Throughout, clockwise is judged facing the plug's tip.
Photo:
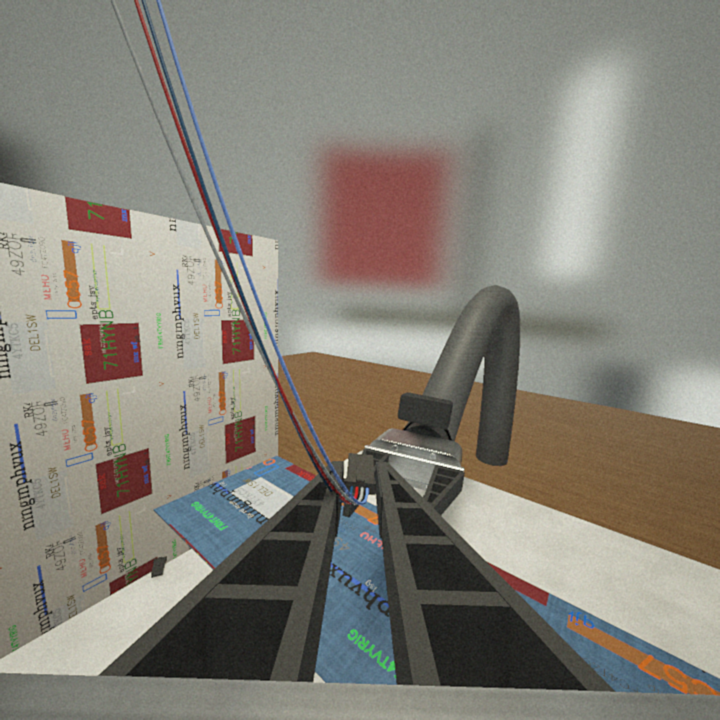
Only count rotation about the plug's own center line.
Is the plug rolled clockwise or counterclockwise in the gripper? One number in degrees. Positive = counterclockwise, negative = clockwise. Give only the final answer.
5
